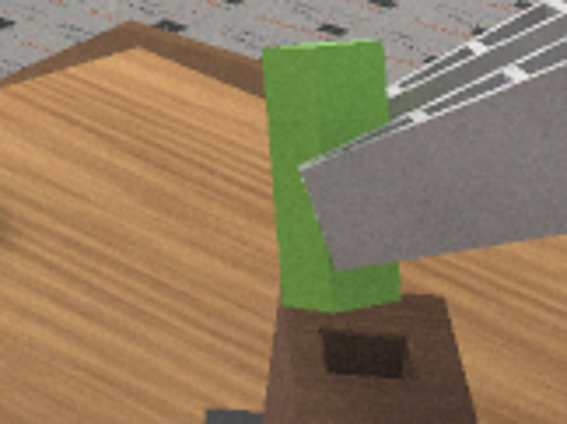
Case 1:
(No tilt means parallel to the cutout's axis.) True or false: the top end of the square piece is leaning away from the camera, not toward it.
True
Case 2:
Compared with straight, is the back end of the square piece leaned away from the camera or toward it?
Away from the camera
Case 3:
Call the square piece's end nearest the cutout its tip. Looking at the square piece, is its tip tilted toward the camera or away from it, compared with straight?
toward
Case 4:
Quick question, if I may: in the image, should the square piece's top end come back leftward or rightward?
It should come back 13° rightward.
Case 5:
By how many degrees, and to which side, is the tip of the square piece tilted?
13° to the right
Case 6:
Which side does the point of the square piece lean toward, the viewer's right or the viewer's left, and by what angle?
The viewer's right, 13°
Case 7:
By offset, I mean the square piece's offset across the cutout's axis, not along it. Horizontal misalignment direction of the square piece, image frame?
left
